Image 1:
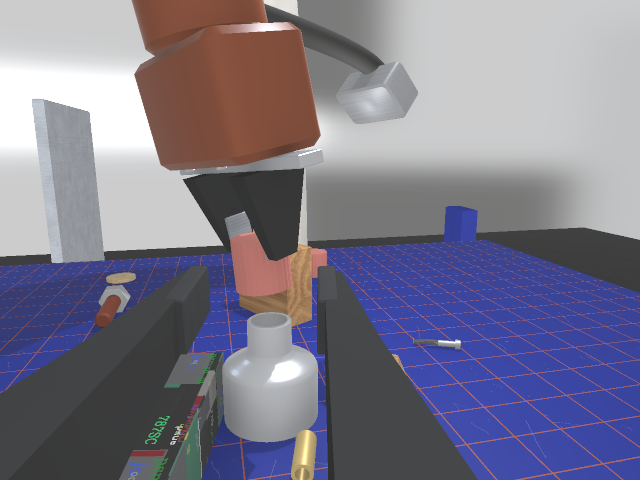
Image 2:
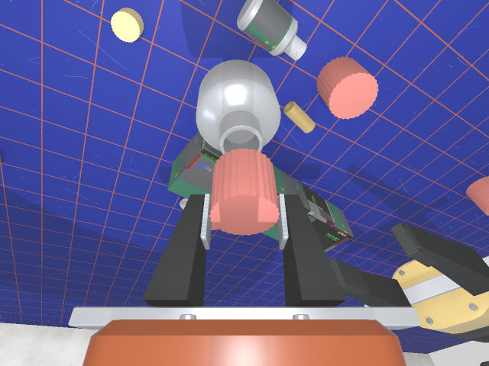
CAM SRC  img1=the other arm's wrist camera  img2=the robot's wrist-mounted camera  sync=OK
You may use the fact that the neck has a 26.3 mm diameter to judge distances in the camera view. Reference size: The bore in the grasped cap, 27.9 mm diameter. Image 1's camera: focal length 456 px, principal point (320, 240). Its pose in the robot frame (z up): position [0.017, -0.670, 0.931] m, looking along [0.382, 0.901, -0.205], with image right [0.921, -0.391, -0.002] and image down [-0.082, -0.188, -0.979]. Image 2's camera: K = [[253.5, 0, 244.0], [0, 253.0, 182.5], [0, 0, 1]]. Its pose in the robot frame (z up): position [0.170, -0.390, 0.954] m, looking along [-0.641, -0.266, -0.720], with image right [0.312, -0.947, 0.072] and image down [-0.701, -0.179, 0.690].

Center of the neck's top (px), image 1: (269, 319)
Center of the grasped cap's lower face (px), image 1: (264, 287)
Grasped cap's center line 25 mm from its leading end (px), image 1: (259, 244)
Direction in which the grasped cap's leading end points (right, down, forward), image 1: [0.08, 0.97, 0.21]
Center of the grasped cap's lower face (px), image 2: (243, 171)
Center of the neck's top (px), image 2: (241, 145)
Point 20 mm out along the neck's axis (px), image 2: (243, 167)
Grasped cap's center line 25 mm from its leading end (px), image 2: (244, 208)
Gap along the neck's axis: 21 mm
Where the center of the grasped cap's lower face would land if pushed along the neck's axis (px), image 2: (241, 148)
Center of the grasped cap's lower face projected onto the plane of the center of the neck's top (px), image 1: (265, 320)
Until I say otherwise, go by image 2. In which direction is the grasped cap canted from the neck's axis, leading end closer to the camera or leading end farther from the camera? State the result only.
Closer
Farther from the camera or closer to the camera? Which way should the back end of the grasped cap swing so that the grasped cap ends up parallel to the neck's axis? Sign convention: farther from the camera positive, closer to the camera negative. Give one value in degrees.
-3
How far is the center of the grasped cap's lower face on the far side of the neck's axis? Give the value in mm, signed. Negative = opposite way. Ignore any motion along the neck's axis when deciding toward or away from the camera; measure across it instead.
+2
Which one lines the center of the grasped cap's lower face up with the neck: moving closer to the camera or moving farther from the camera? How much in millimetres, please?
Closer, 2 mm
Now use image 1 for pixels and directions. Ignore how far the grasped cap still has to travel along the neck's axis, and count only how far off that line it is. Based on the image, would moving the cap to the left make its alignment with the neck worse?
Yes
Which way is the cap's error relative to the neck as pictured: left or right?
Left
